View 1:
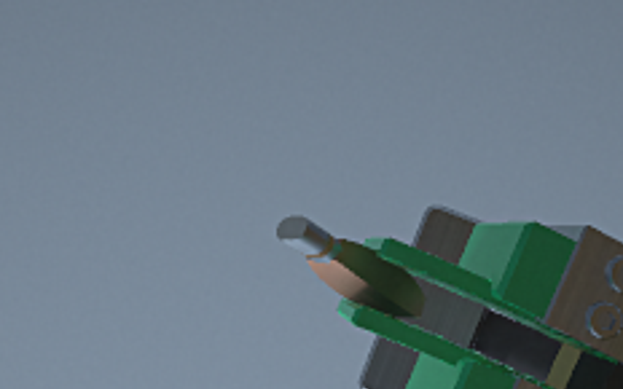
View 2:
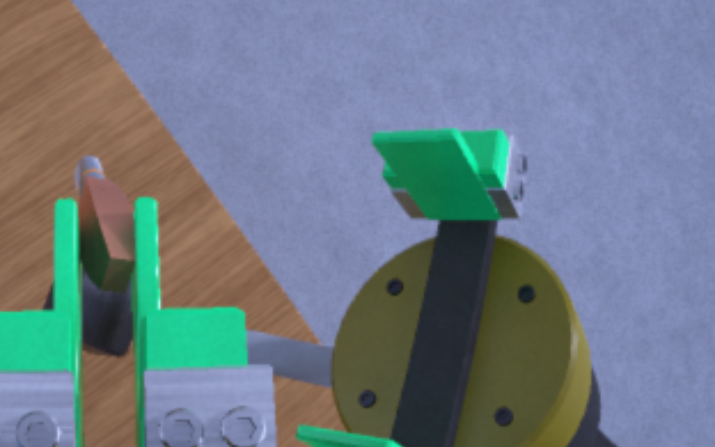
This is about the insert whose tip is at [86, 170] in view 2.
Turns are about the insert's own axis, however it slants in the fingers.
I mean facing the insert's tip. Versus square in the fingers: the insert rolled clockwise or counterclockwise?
counterclockwise

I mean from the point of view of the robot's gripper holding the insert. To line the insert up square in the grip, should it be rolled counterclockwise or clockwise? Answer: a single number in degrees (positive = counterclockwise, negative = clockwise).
16

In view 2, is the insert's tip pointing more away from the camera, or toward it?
away
